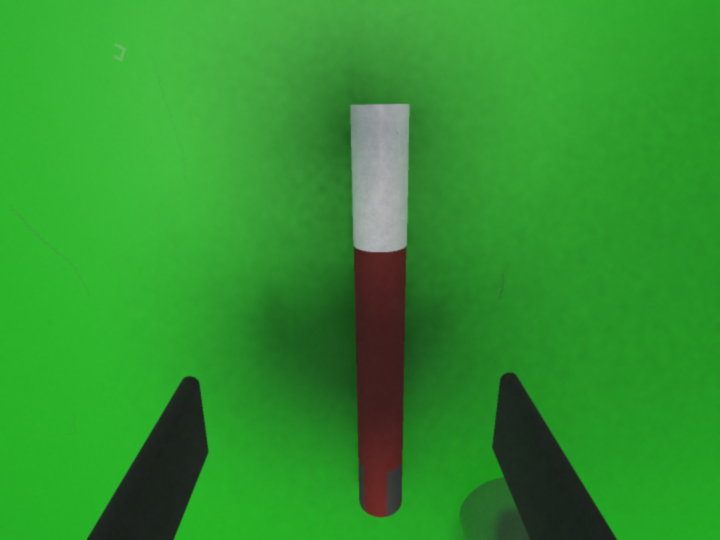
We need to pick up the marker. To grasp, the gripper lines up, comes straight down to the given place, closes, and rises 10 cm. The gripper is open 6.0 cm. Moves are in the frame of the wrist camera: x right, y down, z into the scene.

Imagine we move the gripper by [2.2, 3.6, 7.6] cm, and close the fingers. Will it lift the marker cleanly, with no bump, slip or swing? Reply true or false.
true
